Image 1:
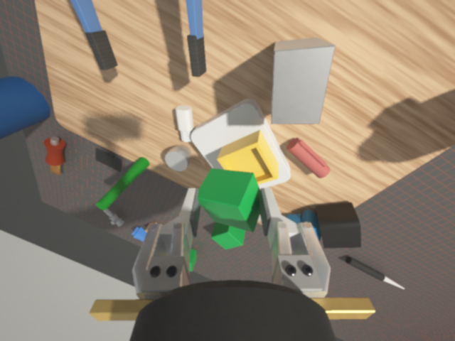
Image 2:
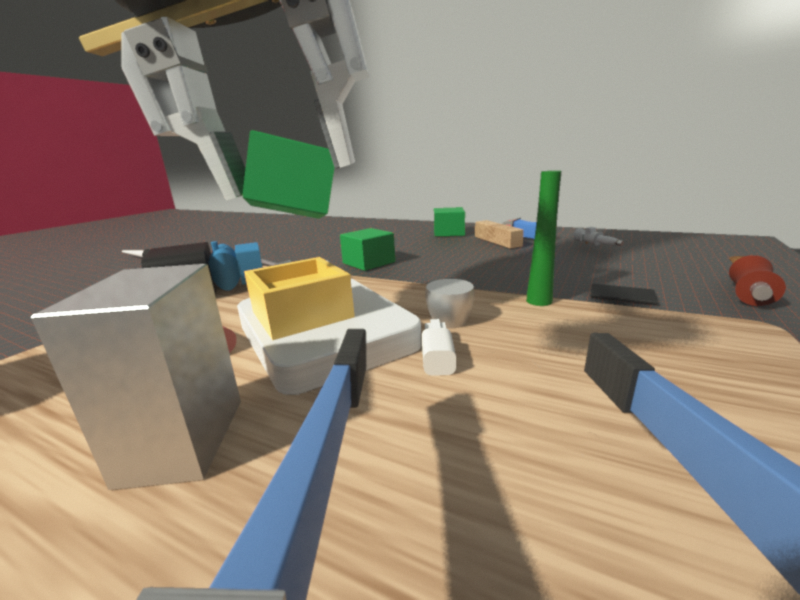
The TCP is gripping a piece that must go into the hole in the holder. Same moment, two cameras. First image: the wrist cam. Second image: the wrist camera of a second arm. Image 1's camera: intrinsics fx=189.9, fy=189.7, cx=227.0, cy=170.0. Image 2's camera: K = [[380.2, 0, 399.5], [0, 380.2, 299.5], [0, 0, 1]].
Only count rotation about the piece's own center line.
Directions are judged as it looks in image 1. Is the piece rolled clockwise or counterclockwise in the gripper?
counterclockwise
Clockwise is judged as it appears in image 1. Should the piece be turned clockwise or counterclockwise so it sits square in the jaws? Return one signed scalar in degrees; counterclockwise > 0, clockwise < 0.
-21
